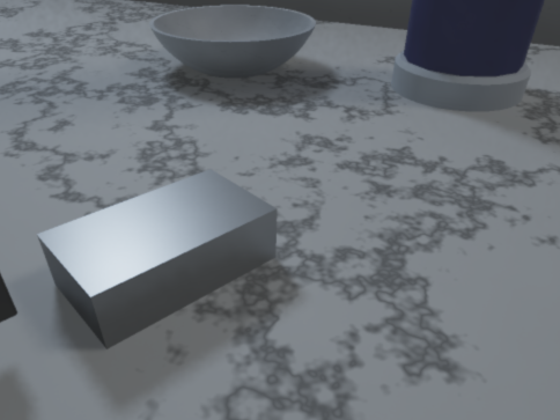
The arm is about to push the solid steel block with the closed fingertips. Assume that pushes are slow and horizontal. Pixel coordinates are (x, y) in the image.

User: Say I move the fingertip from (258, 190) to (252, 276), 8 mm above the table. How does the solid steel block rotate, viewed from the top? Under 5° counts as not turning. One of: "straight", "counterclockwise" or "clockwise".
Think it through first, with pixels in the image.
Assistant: In the image, it goes mostly down.
The center of mass is at (165, 246). Projected to the push's height, it's at (166, 252).
The push's line passes right of the center of mass.
Pushing down, right of the center of mass, turns it clockwise.
Answer: clockwise
